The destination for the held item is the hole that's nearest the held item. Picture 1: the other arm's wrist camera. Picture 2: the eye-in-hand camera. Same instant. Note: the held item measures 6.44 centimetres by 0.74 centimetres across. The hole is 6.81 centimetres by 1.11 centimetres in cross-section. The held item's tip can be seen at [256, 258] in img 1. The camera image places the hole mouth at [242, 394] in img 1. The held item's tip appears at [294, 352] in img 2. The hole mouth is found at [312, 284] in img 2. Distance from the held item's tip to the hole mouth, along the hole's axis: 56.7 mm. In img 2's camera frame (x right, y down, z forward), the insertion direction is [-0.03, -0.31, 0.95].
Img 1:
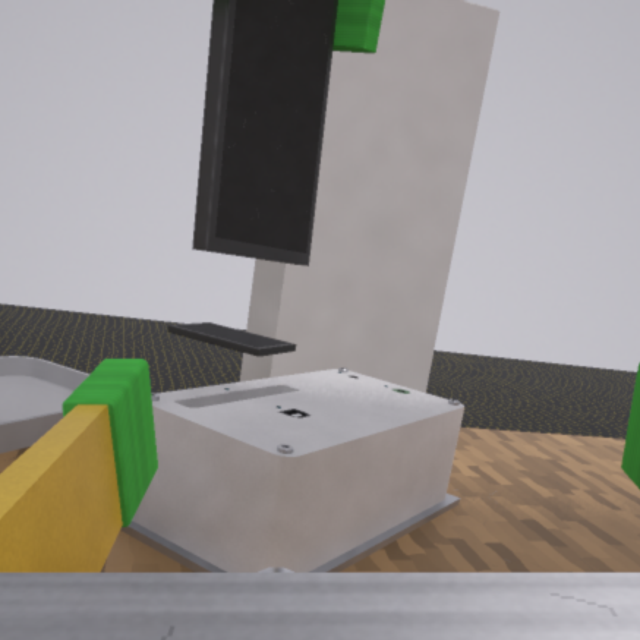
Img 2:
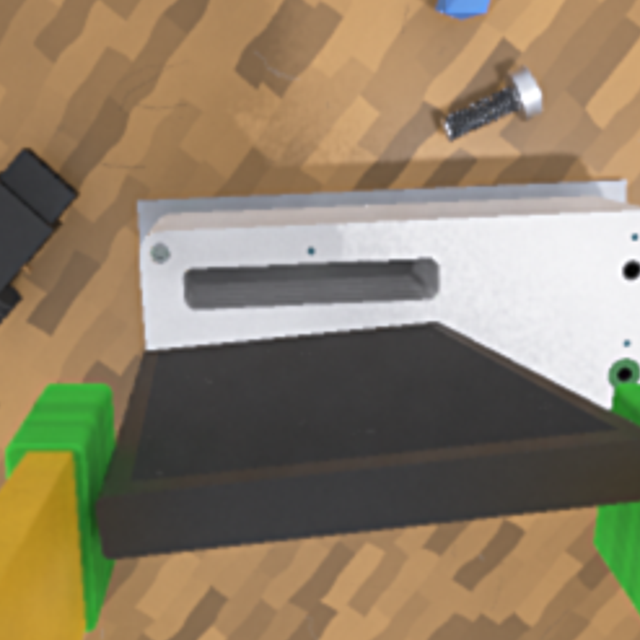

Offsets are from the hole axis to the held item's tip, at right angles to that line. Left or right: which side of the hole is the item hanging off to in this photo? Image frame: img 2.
left
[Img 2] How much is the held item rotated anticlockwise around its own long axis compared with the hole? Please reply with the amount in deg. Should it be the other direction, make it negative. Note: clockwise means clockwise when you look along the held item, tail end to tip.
3
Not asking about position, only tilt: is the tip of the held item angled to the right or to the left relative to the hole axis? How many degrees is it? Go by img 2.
2 degrees left
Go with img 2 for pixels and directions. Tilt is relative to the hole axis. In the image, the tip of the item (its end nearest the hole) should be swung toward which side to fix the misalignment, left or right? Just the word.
right
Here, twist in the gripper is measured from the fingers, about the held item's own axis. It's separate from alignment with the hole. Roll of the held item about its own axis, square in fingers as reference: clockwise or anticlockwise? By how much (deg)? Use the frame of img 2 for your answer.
5 degrees anticlockwise
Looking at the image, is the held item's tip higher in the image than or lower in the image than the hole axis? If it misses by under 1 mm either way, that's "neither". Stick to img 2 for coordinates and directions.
lower
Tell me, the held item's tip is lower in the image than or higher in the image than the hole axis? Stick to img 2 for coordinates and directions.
lower
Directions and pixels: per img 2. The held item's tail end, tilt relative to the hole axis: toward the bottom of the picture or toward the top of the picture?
up
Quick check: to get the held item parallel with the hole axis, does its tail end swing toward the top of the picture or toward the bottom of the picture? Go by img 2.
down
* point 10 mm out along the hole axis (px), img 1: [245, 371]
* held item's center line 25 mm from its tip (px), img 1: [262, 191]
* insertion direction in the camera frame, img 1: [-0.15, 0.96, 0.24]
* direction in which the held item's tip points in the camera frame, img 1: [-0.12, 0.98, 0.16]
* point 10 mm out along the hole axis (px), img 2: [314, 290]
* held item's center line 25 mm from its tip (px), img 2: [306, 372]
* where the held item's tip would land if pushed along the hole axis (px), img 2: [282, 304]
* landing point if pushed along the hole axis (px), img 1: [237, 400]
